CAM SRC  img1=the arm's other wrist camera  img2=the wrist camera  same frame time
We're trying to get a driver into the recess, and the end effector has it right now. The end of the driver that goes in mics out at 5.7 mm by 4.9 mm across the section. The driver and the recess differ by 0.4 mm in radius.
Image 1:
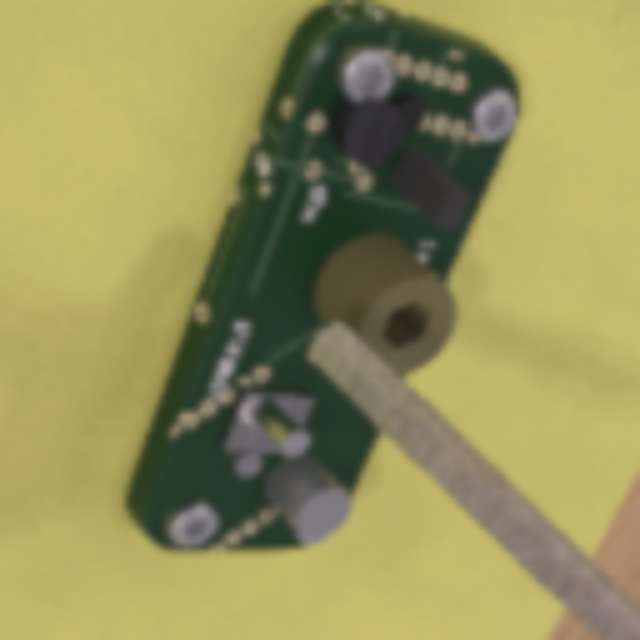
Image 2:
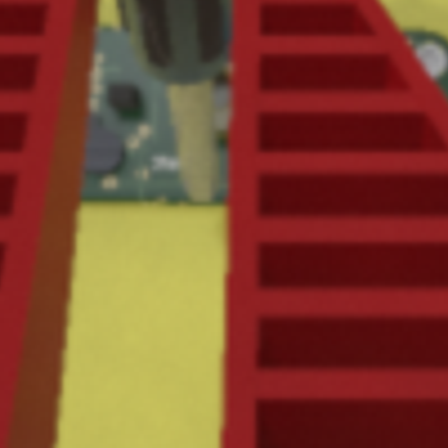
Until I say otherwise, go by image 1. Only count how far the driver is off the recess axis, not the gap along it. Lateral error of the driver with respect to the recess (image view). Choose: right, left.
Left

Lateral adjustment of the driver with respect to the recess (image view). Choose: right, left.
Right

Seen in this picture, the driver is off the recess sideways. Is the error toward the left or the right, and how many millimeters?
Toward the left, 7.3 mm

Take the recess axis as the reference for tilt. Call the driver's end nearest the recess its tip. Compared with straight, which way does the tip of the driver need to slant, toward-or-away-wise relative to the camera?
Away from the camera

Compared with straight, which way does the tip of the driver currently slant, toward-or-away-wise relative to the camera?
Toward the camera

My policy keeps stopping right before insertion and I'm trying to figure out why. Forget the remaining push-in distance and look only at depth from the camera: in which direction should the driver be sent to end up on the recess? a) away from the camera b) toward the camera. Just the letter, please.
a
